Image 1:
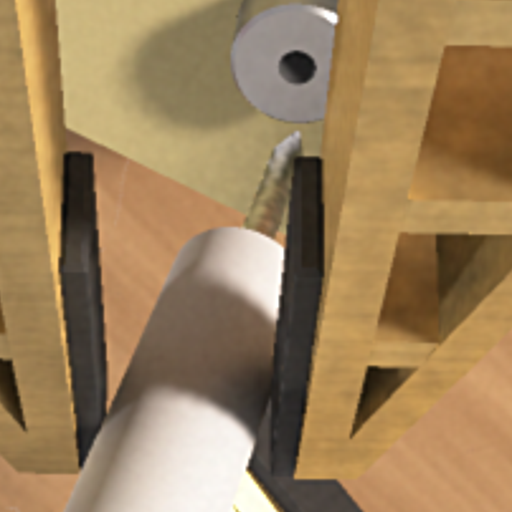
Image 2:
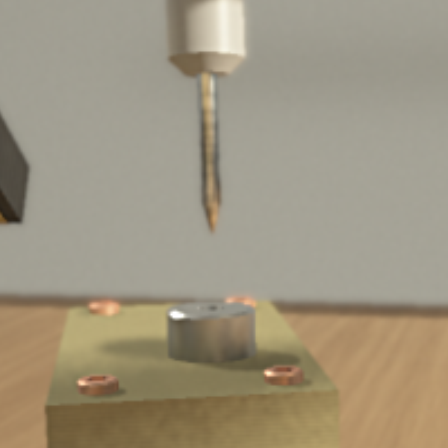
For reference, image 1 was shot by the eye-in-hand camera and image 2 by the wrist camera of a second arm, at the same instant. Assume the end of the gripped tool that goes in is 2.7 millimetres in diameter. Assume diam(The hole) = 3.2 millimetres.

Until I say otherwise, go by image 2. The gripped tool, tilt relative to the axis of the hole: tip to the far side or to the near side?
near side
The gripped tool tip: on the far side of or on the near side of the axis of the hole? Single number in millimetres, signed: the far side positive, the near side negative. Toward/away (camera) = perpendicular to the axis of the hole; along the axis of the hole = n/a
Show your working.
Image 2: tip at (212, 233), hole at (211, 307)
Image 1: tip at (297, 132), hole at (297, 67)
Let g be the gap along the axis, d the offset away from image 2's camera, and s the offset to the right in image 2
s ≈ 0.4 mm
In image 2 it looks 9.4 mm out along the axis: 0.98 g + 0.17 d = 9.4
In image 1 it looks 0.8 mm across the axis (right is positive): -0.9 d + 0.44 s = 0.8
Solving: g = 9.7 mm, d = -0.7 mm
Answer: -0.7
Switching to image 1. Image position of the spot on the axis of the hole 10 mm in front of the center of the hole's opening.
(287, 134)
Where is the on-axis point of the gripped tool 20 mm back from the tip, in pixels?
(243, 269)
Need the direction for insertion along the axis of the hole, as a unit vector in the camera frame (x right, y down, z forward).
[0.11, -0.73, 0.68]
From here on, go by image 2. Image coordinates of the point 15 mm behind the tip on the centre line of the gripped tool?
(208, 115)
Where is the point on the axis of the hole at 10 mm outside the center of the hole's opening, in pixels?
(209, 230)
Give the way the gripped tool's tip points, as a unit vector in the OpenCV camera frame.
[0.03, 1.00, 0.04]
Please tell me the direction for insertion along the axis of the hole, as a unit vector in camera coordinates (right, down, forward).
[0.00, 0.99, 0.17]
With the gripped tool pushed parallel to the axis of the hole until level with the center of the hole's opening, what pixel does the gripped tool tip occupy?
(214, 308)
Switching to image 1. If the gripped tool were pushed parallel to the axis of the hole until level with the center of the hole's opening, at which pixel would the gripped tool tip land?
(306, 68)
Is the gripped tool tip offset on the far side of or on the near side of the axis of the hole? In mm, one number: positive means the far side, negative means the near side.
-0.1
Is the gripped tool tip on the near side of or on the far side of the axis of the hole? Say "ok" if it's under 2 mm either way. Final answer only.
ok
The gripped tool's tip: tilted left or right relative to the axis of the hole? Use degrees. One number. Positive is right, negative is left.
7
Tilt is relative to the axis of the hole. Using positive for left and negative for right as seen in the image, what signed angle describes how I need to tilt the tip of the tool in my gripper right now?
7°
